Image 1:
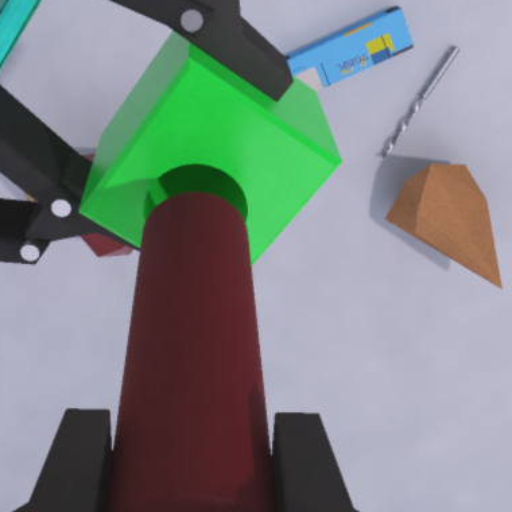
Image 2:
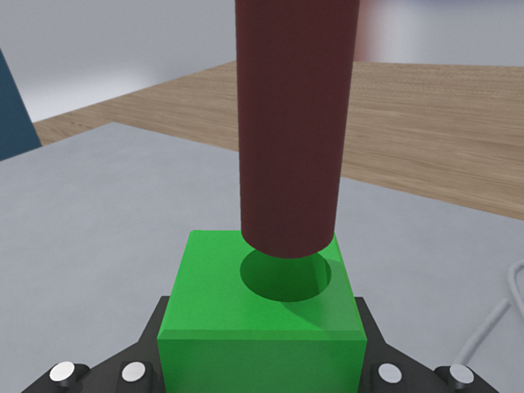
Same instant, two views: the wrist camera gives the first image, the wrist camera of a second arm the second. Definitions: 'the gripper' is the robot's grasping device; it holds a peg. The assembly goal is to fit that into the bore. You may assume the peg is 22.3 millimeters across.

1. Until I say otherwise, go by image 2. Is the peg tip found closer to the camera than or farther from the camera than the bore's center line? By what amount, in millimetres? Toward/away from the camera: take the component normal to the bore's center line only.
0.0 mm
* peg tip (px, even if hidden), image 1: (195, 234)
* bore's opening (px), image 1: (195, 211)
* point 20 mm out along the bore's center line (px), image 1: (194, 258)
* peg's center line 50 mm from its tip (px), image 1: (192, 395)
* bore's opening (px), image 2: (285, 269)
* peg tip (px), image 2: (286, 235)
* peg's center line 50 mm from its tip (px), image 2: (296, 5)
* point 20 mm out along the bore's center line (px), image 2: (288, 200)
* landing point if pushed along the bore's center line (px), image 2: (285, 269)
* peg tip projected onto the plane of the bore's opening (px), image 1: (195, 211)
